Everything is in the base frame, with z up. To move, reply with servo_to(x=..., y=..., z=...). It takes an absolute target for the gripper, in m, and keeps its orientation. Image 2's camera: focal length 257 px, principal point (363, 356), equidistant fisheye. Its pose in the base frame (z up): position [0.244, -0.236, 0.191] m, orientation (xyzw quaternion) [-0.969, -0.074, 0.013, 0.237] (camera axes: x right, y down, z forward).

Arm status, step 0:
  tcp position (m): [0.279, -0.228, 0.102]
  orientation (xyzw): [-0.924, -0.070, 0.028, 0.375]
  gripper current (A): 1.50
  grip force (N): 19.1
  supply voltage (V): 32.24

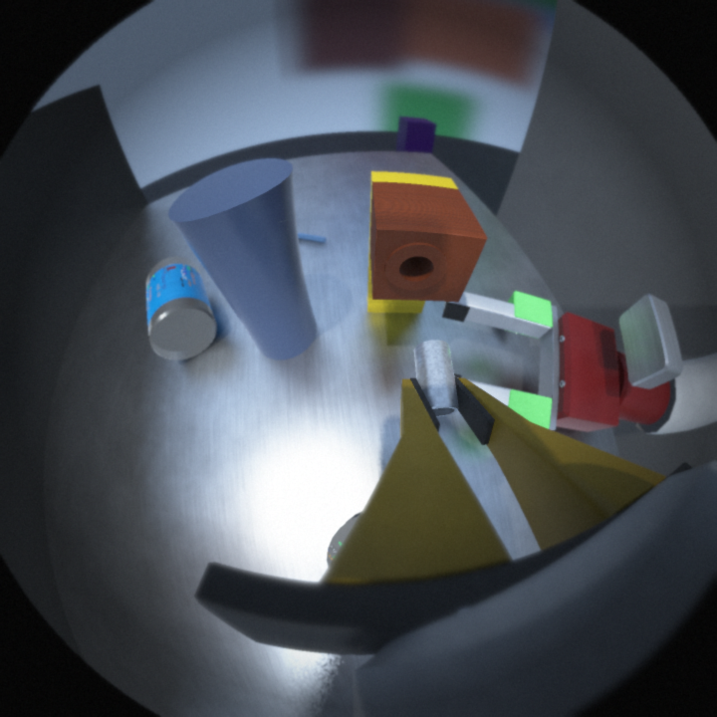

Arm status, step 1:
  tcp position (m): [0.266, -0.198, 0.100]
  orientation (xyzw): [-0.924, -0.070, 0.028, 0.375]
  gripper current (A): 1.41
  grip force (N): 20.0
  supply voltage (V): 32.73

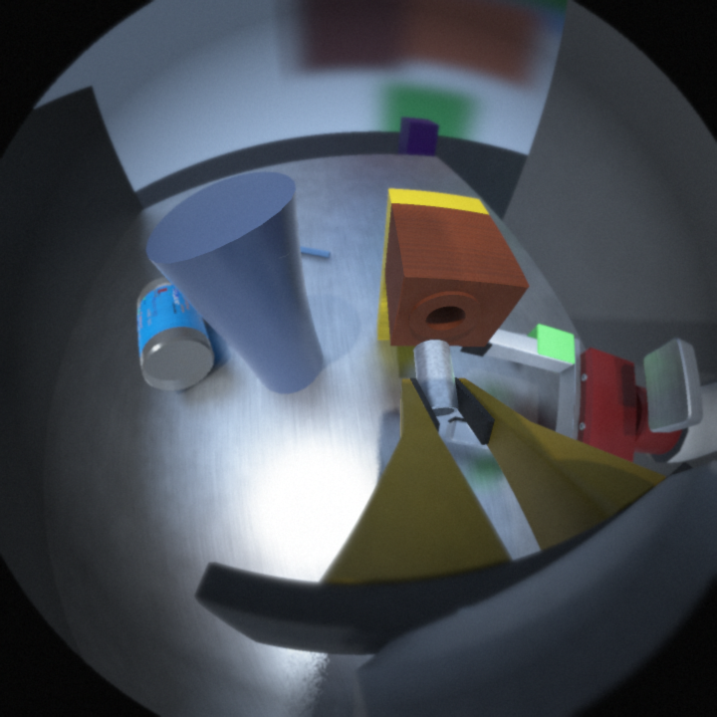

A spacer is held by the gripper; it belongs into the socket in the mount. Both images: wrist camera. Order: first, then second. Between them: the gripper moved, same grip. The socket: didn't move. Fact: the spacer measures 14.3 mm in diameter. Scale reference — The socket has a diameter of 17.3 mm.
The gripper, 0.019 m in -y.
servo_to(x=0.266, y=-0.217, z=0.100)

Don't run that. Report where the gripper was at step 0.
[0.279, -0.228, 0.102]

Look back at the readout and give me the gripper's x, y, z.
[0.266, -0.198, 0.100]
